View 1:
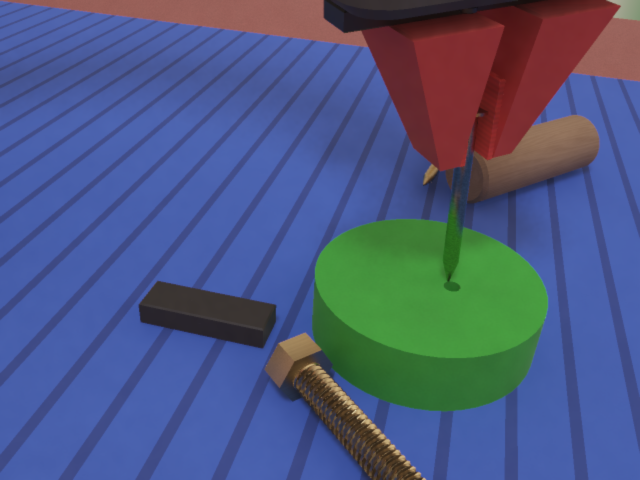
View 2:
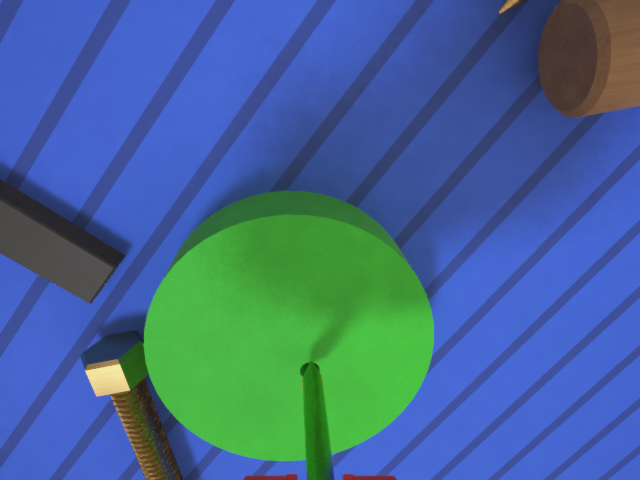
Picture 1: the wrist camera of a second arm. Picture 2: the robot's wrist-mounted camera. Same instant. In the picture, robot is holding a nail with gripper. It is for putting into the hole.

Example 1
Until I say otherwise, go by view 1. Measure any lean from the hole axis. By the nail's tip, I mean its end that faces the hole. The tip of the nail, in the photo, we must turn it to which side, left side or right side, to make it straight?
left

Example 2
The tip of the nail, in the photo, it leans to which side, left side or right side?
right

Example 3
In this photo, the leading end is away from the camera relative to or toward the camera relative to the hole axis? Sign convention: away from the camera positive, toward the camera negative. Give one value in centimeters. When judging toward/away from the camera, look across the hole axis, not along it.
0.3

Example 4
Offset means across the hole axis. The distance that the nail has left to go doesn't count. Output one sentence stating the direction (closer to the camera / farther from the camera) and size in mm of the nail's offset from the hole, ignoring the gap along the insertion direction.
The nail is 3 mm farther from the camera.

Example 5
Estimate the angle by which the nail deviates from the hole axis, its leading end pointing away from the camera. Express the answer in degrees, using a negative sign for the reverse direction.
-2

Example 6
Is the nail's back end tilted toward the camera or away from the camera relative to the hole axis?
Away

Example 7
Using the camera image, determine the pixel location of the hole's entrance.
(452, 286)

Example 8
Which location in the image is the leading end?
(448, 281)

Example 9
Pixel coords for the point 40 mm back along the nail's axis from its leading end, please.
(460, 184)

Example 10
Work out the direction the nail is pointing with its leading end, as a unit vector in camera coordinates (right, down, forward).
[-0.01, 0.87, 0.50]

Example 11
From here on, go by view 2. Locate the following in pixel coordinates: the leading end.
(311, 362)

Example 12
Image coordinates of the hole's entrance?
(310, 370)

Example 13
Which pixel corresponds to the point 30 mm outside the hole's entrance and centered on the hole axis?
(317, 447)

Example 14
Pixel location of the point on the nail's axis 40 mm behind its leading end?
(319, 462)

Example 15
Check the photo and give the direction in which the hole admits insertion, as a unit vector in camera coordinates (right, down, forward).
[-0.08, -0.36, 0.93]

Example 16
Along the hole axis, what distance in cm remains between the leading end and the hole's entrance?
0.0 cm

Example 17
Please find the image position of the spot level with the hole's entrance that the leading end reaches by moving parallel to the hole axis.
(311, 362)

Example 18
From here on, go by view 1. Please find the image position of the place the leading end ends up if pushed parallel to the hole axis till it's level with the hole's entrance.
(447, 281)

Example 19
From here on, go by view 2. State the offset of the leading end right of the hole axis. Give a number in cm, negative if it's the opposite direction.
0.1

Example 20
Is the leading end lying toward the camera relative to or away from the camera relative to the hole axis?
Toward

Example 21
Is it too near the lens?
Yes
